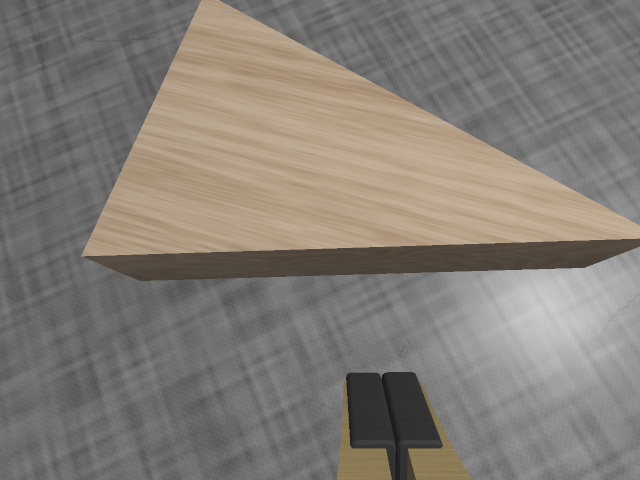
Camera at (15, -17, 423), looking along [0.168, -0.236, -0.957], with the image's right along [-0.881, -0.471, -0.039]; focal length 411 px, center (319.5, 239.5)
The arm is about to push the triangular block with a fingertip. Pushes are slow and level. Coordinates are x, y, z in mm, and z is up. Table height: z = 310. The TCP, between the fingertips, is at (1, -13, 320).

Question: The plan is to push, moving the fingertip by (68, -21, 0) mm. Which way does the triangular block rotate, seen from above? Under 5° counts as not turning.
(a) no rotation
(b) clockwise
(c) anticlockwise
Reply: b

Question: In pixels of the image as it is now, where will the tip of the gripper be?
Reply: (187, 207)

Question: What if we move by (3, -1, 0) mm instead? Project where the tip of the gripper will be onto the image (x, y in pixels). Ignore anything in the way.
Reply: (369, 399)

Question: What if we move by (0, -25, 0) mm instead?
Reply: (425, 312)
